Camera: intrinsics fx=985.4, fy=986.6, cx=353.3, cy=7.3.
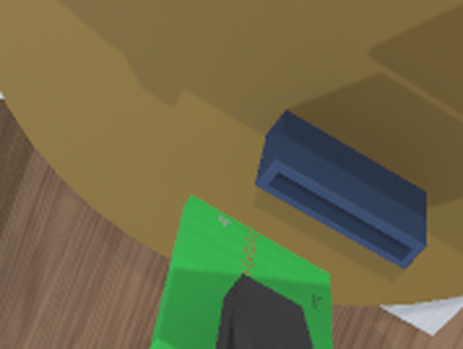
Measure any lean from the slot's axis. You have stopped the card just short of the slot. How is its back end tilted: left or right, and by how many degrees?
Right, 4°

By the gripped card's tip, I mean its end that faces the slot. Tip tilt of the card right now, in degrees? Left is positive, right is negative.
+4°

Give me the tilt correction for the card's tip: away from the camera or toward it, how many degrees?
Toward the camera, 9°

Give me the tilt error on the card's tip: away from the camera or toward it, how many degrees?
Away from the camera, 9°

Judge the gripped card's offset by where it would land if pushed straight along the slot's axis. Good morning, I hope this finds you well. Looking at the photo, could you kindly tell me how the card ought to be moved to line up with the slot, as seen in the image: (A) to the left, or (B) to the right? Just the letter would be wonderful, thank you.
B

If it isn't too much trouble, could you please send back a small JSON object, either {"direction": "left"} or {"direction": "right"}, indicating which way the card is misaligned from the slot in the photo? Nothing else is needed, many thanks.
{"direction": "left"}
